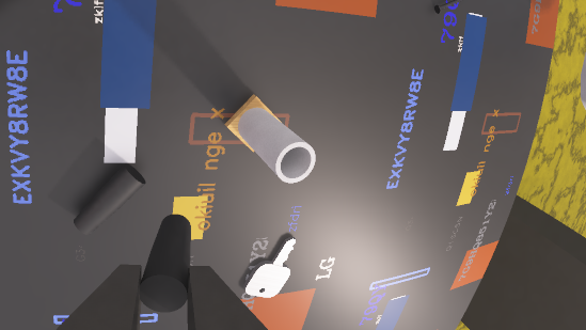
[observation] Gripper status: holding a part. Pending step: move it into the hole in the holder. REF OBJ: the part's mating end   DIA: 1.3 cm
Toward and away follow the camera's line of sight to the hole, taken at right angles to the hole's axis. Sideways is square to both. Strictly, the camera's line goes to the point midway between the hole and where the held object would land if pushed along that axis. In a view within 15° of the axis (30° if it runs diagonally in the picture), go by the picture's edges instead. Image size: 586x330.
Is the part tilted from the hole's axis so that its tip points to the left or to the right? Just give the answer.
right
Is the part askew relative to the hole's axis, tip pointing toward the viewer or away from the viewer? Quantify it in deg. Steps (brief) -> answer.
Tip at (175, 227)
30 mm back along its center line: (166, 275)
If it were straight, that would be at (194, 279)
The difference has a component of 16.1 px toward the viewer
At about 2.55 px/mm, that's 16.1 / 2.55 = 6.3 mm
Its tail end leans asin(6.3 / 30) = 12° that way, so its tip points away from the viewer
So: away, 12 degrees
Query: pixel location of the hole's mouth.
(296, 162)
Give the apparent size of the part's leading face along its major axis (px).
30 px
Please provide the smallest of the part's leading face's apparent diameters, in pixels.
26 px
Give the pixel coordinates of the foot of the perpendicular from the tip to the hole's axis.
(308, 175)
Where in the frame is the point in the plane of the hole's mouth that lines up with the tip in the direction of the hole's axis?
(170, 211)
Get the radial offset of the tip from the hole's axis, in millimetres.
53.2 mm
